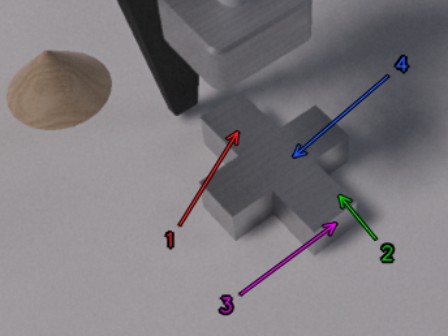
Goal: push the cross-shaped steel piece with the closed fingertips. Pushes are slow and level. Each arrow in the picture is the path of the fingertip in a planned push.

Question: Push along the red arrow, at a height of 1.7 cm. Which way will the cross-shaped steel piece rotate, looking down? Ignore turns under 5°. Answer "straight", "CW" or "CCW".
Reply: CW

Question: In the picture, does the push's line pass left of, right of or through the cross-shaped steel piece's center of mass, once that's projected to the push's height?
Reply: Left of it

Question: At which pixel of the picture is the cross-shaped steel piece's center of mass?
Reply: (276, 171)

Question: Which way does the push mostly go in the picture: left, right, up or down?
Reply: up

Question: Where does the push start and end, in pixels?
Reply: From (179, 224) to (237, 132)
